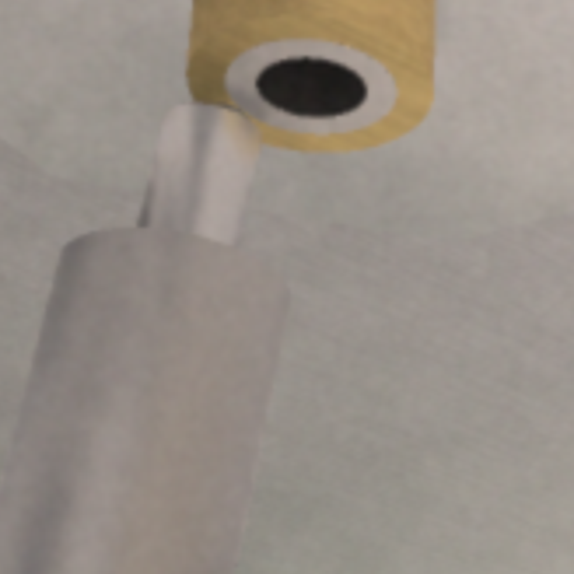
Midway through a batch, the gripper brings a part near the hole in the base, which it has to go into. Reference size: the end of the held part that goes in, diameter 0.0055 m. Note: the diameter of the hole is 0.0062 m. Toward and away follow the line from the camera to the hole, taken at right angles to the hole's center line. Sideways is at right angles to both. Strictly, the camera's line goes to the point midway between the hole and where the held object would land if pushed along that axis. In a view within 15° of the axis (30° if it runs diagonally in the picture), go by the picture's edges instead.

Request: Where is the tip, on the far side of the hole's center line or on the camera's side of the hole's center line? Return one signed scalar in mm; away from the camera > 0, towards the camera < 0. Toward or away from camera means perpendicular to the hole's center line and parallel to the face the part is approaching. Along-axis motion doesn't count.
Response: 2.0

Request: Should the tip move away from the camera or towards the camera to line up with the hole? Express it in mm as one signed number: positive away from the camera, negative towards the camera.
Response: -2.0

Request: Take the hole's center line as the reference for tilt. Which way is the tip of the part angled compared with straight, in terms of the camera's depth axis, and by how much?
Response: Toward the camera, 4°

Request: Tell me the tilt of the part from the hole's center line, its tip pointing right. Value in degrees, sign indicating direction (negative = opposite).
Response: 7

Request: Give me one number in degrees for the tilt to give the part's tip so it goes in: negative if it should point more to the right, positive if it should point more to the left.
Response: +7°

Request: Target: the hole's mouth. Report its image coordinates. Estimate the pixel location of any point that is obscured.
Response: (312, 87)

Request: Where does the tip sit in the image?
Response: (215, 117)

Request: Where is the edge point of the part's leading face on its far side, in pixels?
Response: (215, 134)

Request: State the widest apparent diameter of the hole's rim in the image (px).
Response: 112 px

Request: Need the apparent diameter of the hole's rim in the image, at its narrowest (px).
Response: 61 px

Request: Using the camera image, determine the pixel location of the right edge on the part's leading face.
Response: (250, 124)

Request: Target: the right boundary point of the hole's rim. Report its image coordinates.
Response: (367, 92)

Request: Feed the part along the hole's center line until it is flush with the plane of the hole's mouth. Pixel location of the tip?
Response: (217, 98)
